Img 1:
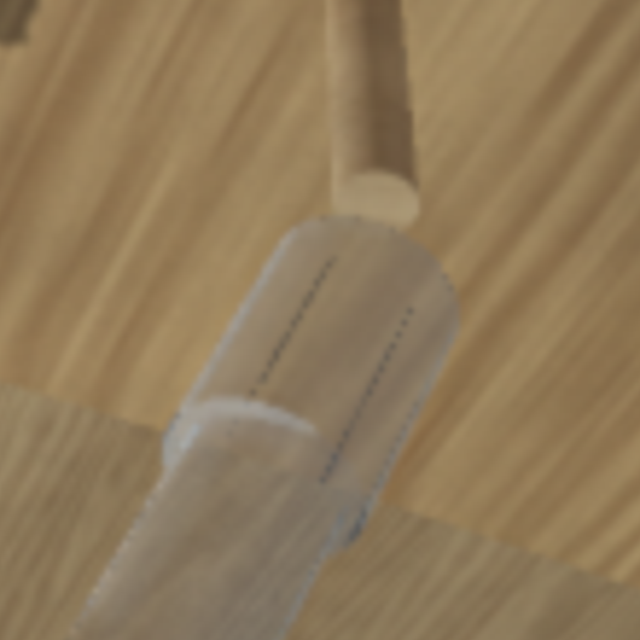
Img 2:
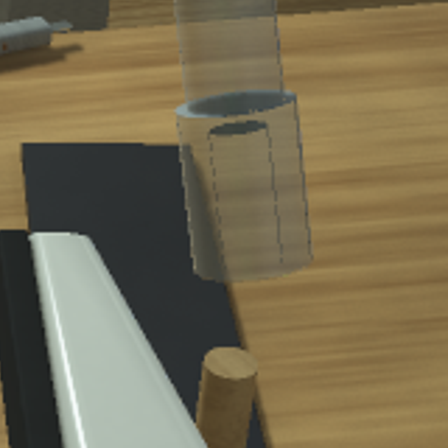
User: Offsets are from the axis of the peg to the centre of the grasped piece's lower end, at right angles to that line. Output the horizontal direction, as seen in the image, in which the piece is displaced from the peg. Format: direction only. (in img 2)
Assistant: right
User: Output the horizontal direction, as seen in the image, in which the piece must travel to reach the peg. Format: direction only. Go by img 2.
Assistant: left
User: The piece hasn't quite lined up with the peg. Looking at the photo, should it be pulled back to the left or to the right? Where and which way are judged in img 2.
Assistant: It should be pulled back to the left.
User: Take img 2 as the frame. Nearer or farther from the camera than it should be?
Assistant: farther
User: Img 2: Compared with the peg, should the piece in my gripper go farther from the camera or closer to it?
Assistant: It should go closer to the camera.
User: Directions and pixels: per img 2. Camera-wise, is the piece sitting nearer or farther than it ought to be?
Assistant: farther
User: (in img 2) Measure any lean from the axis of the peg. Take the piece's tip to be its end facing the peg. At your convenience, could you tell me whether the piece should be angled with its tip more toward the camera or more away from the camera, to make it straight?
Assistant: Away
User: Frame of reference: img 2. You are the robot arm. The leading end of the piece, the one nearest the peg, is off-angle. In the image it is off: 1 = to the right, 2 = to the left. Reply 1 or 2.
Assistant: 1
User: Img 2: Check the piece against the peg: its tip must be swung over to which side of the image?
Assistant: Left
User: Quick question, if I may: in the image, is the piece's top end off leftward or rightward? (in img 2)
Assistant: It is off 14° leftward.
